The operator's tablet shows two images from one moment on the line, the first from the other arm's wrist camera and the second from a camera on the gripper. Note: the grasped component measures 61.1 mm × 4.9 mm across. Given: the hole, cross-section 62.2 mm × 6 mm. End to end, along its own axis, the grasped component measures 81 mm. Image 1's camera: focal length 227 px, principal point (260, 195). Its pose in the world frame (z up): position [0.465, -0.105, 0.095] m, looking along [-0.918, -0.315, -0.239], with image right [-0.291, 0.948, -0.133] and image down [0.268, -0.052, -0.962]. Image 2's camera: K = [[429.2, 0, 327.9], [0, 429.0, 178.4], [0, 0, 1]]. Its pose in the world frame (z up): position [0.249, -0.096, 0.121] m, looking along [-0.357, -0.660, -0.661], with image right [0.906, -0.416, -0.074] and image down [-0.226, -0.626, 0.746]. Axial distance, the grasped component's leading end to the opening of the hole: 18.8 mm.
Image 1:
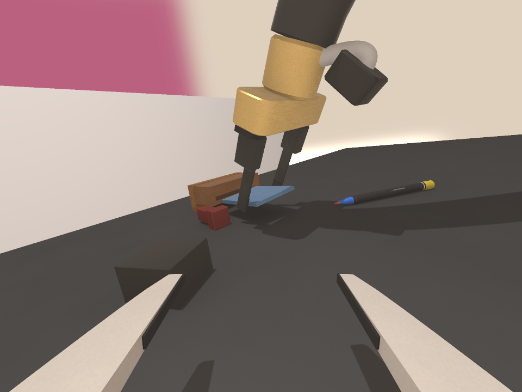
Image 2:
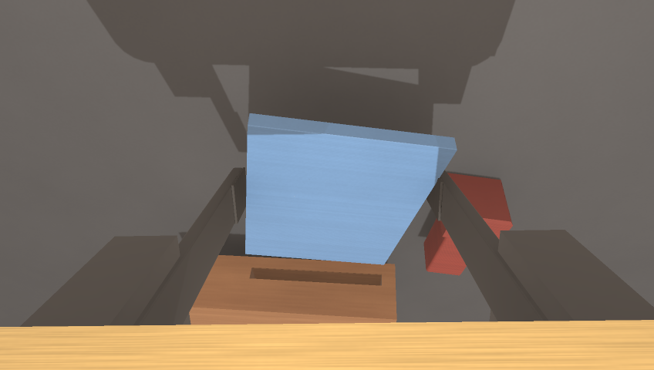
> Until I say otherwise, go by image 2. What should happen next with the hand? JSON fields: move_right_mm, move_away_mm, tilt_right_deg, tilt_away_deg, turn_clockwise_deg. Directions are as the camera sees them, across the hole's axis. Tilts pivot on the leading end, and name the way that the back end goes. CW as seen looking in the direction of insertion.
{"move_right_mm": -1.2, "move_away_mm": -0.1, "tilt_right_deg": -10, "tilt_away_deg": 7, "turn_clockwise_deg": 4}
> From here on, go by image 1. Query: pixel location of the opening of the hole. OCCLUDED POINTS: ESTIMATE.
(231, 193)
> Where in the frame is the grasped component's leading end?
(239, 194)
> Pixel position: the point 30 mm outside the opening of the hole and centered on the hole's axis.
(245, 194)
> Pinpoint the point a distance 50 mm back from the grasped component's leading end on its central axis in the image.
(260, 195)
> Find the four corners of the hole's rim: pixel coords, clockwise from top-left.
(215, 196), (245, 186), (246, 190), (216, 200)
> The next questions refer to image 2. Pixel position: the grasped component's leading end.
(316, 254)
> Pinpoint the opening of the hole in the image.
(315, 276)
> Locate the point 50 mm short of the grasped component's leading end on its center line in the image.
(336, 191)
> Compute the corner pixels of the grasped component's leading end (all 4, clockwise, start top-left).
(246, 244), (383, 255), (383, 265), (245, 254)
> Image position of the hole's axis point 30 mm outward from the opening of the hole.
(312, 241)
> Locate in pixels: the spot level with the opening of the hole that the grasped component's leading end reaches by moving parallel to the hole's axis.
(318, 275)
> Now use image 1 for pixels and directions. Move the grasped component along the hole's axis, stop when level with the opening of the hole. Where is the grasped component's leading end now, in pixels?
(231, 193)
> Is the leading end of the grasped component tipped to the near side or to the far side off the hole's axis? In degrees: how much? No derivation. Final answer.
far side, 12°
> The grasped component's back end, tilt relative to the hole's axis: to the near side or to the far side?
near side
